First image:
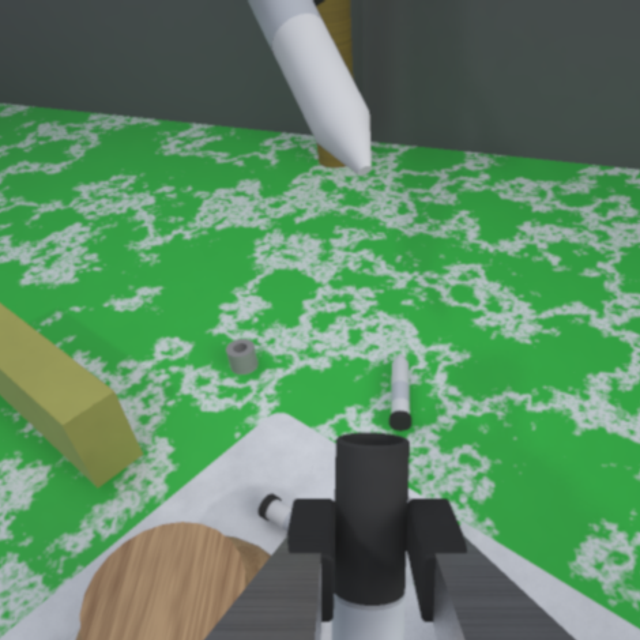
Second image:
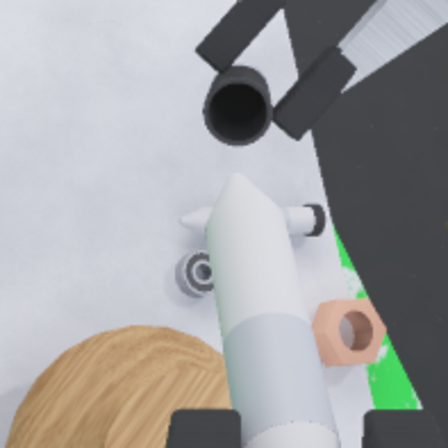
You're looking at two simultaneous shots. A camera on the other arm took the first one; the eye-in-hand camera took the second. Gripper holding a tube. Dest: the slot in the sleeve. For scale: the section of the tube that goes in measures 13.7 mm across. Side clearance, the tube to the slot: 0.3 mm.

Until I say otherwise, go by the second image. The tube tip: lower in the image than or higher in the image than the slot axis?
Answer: lower

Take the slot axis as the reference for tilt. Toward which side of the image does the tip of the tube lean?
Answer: Left

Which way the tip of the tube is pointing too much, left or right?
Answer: It points too much to the left.

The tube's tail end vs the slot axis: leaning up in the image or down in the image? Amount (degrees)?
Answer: down, 28°

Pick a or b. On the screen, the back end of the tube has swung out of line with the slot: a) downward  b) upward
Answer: a
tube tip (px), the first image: [364, 170]
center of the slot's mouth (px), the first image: [372, 439]
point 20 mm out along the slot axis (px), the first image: [375, 351]
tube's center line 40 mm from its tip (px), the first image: [295, 32]
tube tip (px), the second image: [235, 180]
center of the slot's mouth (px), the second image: [237, 112]
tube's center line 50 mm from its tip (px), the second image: [281, 409]
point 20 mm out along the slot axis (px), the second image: [236, 124]
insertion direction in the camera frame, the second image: [0.01, -0.18, 0.98]
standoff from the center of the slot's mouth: 60.6 mm
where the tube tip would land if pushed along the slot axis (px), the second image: [239, 130]
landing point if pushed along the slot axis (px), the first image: [358, 436]
